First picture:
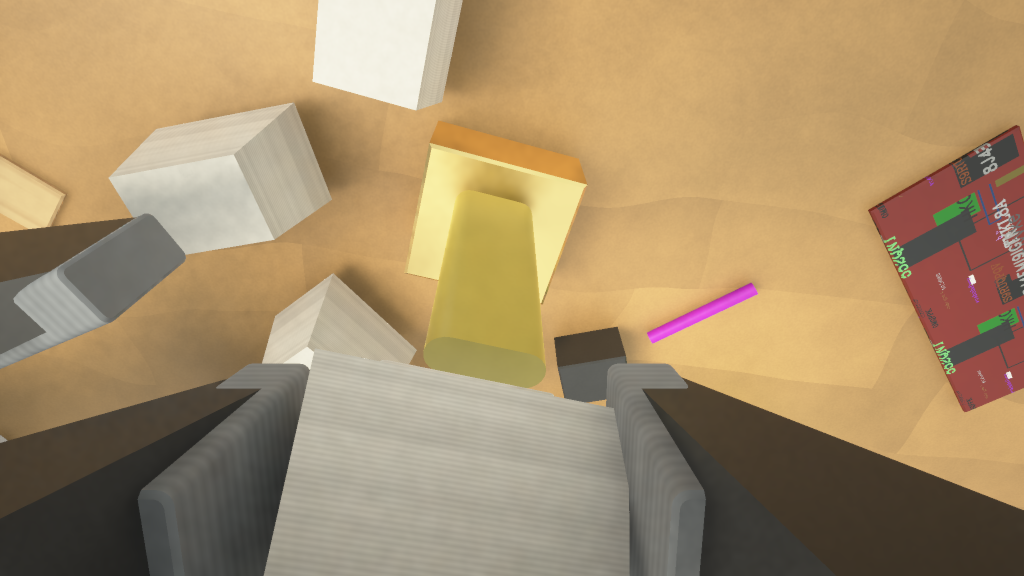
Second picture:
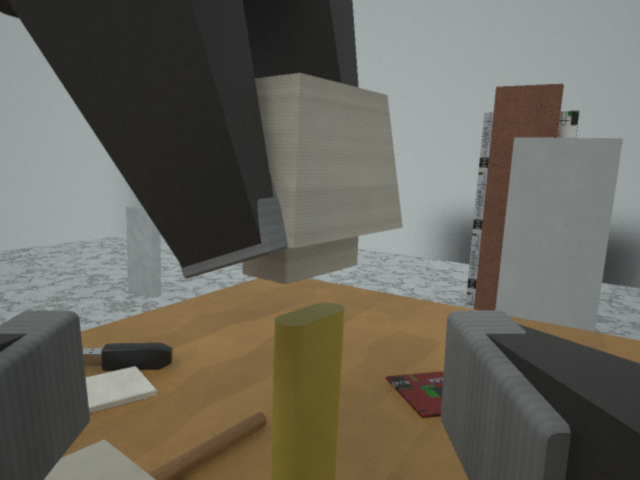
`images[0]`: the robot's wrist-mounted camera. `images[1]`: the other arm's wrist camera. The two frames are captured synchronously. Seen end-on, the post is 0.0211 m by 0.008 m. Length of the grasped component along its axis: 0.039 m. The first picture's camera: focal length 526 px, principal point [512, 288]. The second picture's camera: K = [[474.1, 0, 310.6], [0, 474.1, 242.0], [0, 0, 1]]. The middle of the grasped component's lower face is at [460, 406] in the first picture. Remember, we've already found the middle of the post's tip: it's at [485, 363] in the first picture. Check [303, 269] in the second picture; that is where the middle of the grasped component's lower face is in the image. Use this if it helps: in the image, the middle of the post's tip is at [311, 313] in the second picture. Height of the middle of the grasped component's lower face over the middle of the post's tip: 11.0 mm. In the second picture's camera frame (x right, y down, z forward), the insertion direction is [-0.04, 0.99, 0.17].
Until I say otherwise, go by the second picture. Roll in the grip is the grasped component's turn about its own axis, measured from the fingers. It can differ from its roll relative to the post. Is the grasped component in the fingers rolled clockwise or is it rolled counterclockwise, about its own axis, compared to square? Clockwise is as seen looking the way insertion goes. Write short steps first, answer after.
Across its leading end, its midline runs from [281, 265] to [325, 274]
Square in the fingers, that would run from [277, 266] to [329, 272]
So it's rolled about 15° clockwise
=> clockwise
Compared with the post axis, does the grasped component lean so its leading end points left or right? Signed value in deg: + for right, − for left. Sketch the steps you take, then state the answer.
Leading end at [303, 269]
30 mm back along its center line: [306, 132]
If it were straight, that would be at [308, 132]
The difference has a component of 1.9 px left
At about 4.69 px/mm, that's 1.9 / 4.69 = 0.4 mm
Its rear end leans asin(0.4 / 30) = 1° that way, so its leading end points right
=> 1
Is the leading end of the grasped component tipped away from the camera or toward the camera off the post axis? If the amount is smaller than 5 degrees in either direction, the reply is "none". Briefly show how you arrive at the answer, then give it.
If it were straight, the grasped component would be seen about 77° from end-on
It's seen about 77° from end-on
Its rear end leans 77 - 77 = 0°
=> none
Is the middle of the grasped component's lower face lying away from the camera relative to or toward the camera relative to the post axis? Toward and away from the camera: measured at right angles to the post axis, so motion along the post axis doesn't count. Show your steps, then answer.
The second picture: leading end at [303, 269], post at [311, 313]
The first picture: leading end at [460, 406], post at [485, 363]
Let g be the gap along the axis, d the offset away from the second picture's camera, and s the offset to the right in the second picture
s ≈ -2.3 mm
In the second picture it looks 9.6 mm out along the axis: 0.95 g + 0.31 d = 9.6
In the first picture it looks -3.3 mm across the axis (right is positive): 0.89 d + 0.46 s = -3.3
Solving: g = 10.9 mm, d = -2.5 mm
=> toward
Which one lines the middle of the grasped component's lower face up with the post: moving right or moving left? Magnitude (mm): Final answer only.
right, 2.3 mm
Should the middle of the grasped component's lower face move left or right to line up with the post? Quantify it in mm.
right, 2.3 mm
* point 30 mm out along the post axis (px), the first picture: [476, 528]
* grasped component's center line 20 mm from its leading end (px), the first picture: [446, 529]
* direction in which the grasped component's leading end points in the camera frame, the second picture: [-0.03, 0.99, 0.17]
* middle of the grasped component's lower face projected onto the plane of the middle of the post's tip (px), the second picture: [301, 316]
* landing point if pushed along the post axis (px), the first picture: [465, 358]
